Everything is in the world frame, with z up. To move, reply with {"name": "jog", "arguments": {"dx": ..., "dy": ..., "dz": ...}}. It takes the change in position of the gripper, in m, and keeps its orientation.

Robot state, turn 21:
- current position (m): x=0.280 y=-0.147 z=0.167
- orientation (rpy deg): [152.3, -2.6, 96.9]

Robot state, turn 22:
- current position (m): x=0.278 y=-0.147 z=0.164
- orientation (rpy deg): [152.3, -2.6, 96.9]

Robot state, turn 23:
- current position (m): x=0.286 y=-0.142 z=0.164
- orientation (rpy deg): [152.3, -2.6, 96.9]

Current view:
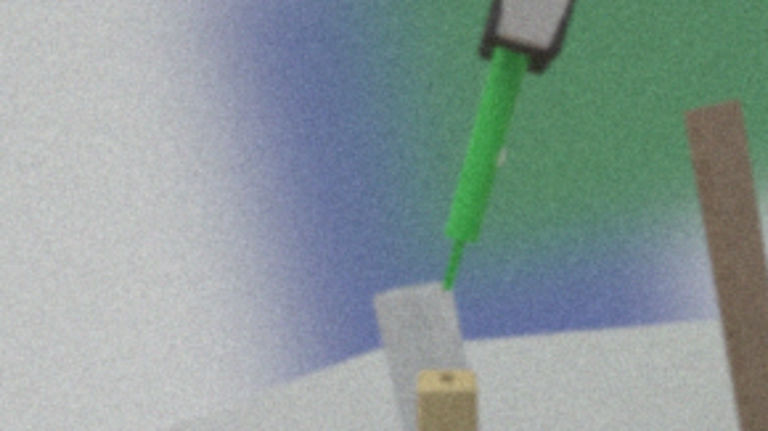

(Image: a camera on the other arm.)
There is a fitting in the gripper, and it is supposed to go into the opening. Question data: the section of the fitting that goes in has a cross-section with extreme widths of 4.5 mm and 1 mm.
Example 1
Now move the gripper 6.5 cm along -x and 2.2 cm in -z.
{"name": "jog", "arguments": {"dx": -0.065, "dy": 0.000, "dz": -0.022}}
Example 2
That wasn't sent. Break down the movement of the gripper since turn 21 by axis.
x=0.006 y=0.005 z=-0.003
